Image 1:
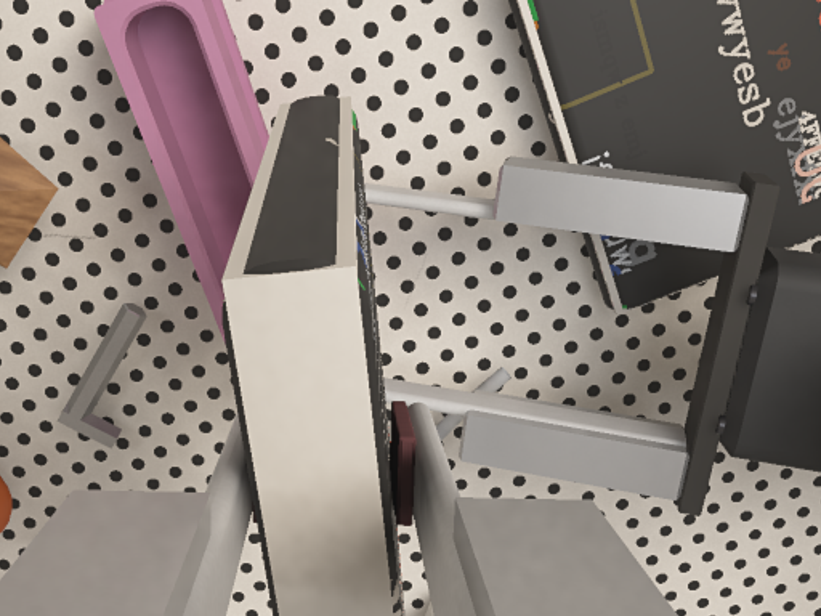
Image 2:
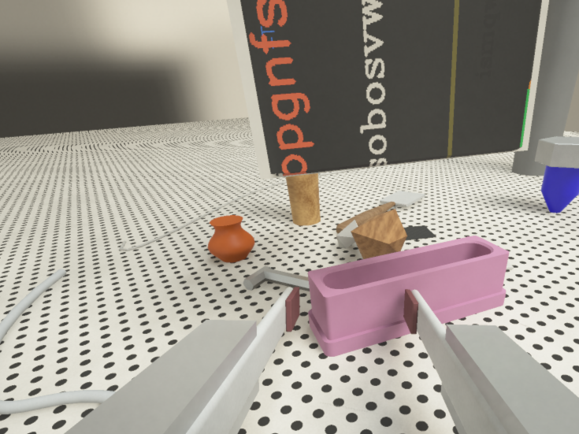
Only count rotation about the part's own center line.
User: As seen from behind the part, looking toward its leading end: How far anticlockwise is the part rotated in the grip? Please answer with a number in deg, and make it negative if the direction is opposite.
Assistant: 7

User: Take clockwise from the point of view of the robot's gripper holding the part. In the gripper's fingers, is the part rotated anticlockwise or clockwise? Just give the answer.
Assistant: Anticlockwise

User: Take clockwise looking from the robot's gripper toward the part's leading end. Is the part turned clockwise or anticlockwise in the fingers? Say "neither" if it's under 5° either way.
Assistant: Anticlockwise

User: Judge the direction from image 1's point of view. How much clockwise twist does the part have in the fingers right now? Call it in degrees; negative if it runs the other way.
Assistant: -7
